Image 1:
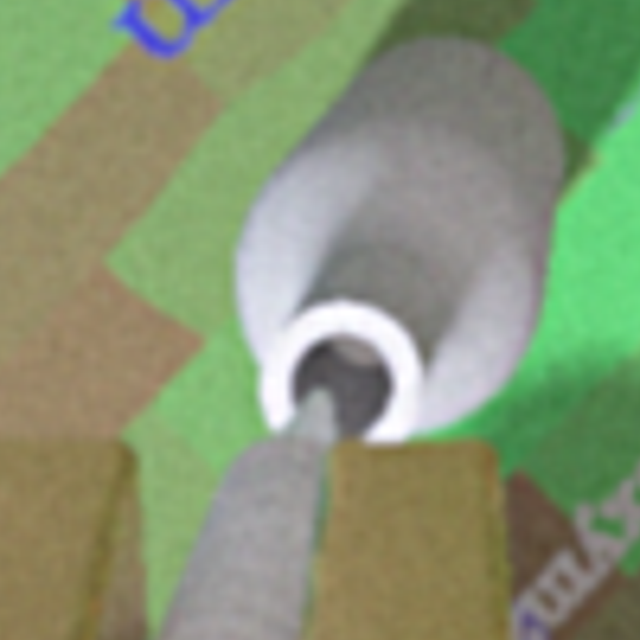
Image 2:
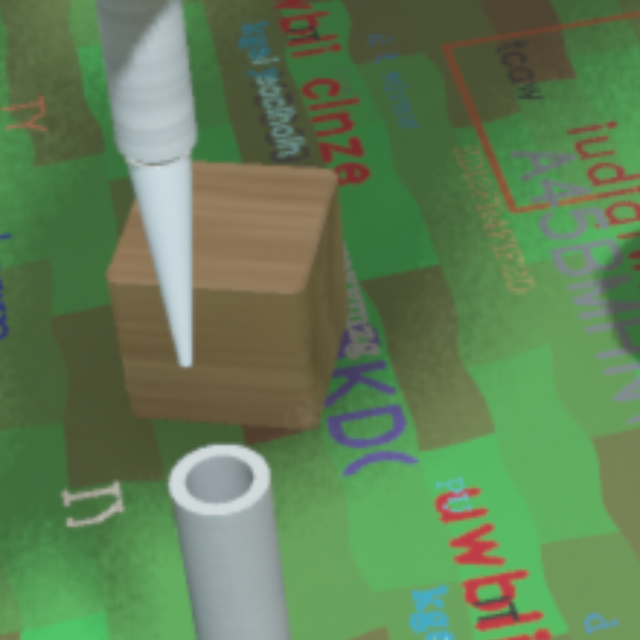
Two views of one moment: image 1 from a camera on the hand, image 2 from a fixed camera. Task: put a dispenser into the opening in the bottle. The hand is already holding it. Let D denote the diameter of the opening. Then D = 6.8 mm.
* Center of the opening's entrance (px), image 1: (341, 386)
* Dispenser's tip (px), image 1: (320, 399)
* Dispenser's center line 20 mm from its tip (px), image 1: (293, 482)
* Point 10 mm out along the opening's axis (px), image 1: (326, 421)
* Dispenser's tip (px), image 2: (185, 363)
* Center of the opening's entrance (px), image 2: (219, 479)
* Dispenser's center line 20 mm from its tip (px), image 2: (162, 186)
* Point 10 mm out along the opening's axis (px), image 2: (208, 404)
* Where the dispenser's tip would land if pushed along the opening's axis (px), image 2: (203, 470)
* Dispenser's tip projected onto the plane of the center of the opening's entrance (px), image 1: (343, 351)
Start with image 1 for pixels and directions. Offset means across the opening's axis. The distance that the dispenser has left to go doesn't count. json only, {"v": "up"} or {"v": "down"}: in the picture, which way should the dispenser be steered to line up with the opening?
{"v": "down"}
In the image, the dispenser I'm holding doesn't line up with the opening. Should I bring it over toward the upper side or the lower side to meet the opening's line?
lower
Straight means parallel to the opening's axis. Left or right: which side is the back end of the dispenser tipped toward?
Right
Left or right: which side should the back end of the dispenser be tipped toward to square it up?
Left
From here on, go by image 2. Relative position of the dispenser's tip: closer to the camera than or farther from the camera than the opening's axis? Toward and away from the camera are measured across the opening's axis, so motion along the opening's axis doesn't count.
Farther
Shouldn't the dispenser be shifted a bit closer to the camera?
Yes
